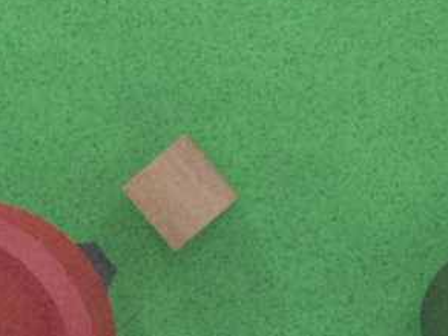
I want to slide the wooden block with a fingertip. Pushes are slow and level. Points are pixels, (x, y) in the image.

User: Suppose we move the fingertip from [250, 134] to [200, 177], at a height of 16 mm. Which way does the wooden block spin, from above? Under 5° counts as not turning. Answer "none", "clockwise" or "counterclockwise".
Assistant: none
